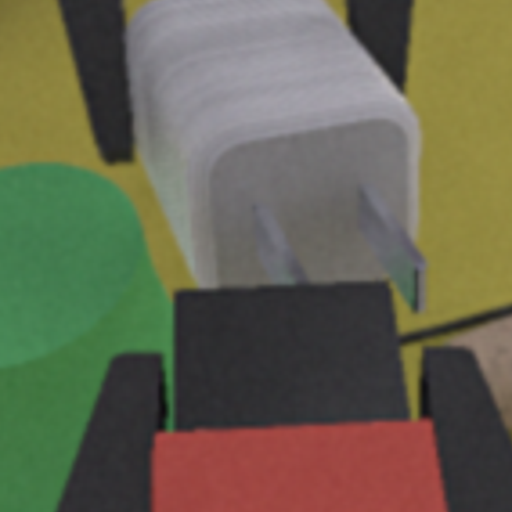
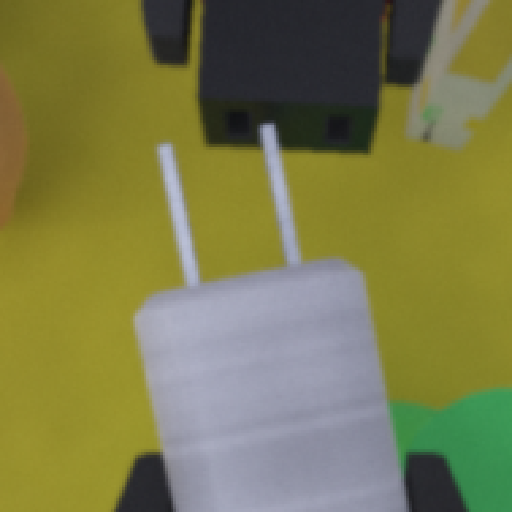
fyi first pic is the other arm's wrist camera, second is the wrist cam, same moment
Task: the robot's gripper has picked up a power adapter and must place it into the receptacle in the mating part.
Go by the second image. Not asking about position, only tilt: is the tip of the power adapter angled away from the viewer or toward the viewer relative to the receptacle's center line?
Toward
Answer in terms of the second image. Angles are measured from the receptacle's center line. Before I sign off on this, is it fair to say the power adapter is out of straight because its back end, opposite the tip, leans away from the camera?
Yes
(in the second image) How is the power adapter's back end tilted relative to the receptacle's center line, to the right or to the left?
Right
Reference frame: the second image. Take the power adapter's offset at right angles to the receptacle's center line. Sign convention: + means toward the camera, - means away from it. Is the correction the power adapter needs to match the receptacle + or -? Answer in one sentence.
The correction is -.
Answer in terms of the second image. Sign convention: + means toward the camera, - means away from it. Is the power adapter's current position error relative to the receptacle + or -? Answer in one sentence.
The error is +.
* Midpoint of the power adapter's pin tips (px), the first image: (365, 302)
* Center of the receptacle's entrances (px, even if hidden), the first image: (282, 331)
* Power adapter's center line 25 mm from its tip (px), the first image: (295, 186)
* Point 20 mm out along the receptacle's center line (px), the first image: (273, 203)
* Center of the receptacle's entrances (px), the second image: (288, 127)
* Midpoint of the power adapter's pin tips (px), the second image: (216, 138)
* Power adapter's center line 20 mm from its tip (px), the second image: (249, 298)
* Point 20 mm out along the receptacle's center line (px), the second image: (281, 282)
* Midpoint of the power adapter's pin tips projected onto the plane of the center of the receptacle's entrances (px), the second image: (217, 119)
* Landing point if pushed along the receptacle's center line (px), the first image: (367, 319)
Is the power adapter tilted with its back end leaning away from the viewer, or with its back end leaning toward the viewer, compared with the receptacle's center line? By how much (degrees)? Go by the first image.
9° away
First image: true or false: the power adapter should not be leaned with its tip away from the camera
false
